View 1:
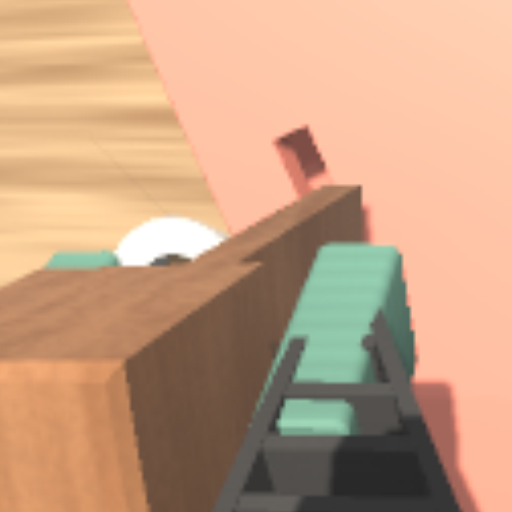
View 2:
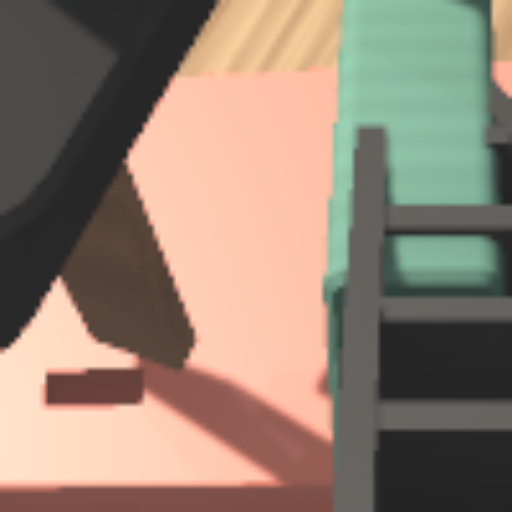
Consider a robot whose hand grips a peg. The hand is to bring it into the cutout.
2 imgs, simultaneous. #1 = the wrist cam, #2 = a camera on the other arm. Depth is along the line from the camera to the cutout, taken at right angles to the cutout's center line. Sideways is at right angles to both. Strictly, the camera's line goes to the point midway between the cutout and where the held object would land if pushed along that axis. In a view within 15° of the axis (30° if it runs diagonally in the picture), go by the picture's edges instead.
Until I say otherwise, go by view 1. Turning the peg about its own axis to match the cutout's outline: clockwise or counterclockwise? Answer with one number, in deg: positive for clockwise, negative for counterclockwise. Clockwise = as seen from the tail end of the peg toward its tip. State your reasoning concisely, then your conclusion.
Across its tip, its midline runs from (341, 185) to (348, 290)
Matched to the cutout, that would run from (322, 189) to (367, 286)
So it's rolled about 22° clockwise
=> -22
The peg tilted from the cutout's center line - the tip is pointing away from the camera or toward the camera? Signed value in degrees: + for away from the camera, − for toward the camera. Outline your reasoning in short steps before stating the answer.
If it were straight, the peg would be seen about 21° from end-on
It's seen about 19° from end-on
Its tail end leans 21 - 19 = 2° toward the camera, so its tip points away from the camera
=> 2
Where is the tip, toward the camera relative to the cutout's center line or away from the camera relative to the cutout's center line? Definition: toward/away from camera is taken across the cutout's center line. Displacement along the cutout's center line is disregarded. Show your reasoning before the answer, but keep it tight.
View 1: tip at (344, 238), cutout at (311, 179)
View 2: tip at (144, 339), cutout at (93, 387)
Let g be the gap along the axis, d the offset away from view 1's camera, and s the offset downward in view 1
s ≈ 10.3 mm
In view 1 it looks -0.6 mm out along the axis: 0.36 g + 0.93 d - 0.08 s = -0.6
In view 2 it looks 2.3 mm out along the axis: 0.48 g - 0.79 d - 0.38 s = 2.3
Solving: g = 8.1 mm, d = -2.9 mm
=> toward
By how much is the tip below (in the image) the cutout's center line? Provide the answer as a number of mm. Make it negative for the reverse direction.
10.3
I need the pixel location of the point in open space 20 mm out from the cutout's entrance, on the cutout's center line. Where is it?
(264, 204)
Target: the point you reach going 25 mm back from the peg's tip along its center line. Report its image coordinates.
(293, 277)
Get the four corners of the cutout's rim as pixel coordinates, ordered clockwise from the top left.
(272, 141), (306, 124), (350, 219), (315, 234)
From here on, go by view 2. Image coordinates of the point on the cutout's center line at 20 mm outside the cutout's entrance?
(60, 331)
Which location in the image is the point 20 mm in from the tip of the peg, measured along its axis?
(114, 273)
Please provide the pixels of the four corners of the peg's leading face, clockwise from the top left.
(108, 308), (198, 339), (181, 372), (91, 339)
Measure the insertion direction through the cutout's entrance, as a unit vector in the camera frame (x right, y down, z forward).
[0.08, 0.52, 0.85]
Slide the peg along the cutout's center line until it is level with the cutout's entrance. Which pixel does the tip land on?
(155, 362)
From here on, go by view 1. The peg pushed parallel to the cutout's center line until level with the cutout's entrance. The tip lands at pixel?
(360, 226)
